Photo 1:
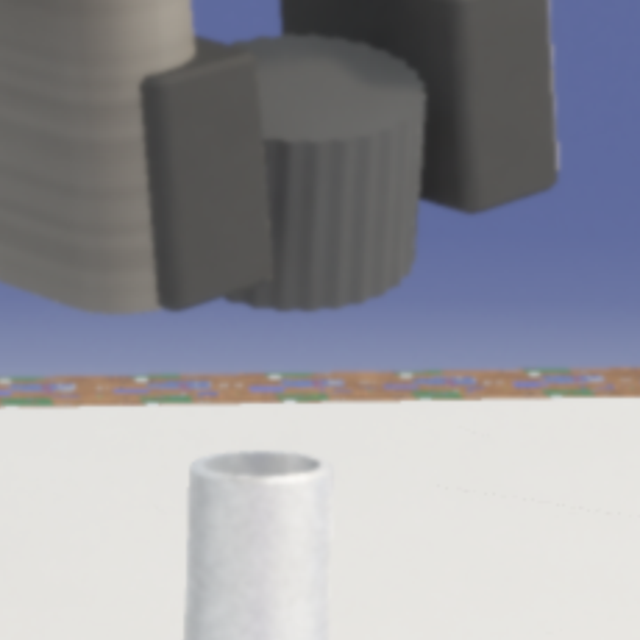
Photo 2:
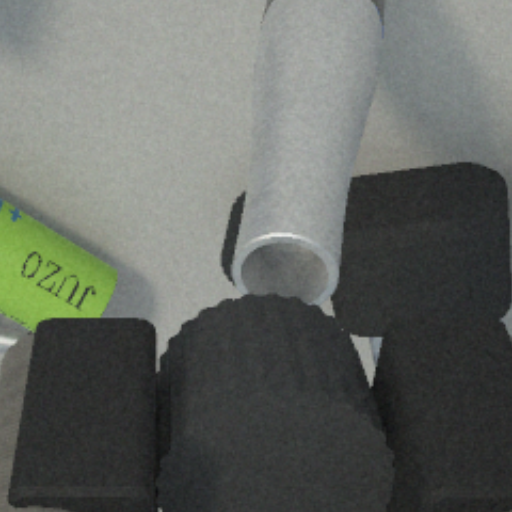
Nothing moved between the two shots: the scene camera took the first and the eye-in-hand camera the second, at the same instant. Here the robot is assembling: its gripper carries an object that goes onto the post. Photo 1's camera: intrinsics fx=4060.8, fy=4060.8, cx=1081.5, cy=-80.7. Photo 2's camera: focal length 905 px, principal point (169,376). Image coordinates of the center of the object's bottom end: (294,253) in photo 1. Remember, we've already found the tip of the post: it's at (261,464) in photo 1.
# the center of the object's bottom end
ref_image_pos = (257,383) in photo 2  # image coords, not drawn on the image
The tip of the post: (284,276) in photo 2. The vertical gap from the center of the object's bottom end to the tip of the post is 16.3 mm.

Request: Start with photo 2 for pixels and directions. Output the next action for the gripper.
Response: Tilt the object's back end 11° to the left and 17° further from the camera, pivoting on its leading end. Shift the object 1 mm to the right and 2 mm further from the camera. Then slide it straight on.
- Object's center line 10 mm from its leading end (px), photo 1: (300,134)
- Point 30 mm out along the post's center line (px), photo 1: (272,69)
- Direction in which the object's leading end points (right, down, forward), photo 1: [-0.12, 0.91, 0.39]
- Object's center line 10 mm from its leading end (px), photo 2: (270,455)
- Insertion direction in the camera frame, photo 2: [0.18, -0.75, 0.64]
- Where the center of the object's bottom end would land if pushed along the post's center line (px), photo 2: (277,259)
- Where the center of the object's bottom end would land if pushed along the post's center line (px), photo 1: (288,467)
